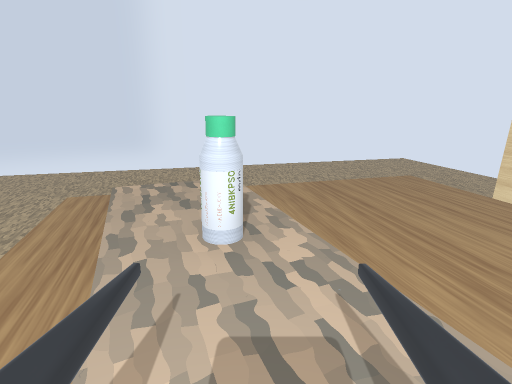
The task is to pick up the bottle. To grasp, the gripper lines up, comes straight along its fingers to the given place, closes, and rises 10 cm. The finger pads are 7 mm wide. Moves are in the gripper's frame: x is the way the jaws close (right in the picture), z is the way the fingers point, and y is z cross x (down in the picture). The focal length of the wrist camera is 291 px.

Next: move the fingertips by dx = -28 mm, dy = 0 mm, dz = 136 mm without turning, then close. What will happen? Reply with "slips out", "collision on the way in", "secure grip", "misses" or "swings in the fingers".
slips out

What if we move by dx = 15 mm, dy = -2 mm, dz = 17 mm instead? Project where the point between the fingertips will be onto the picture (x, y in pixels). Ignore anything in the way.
(277, 248)
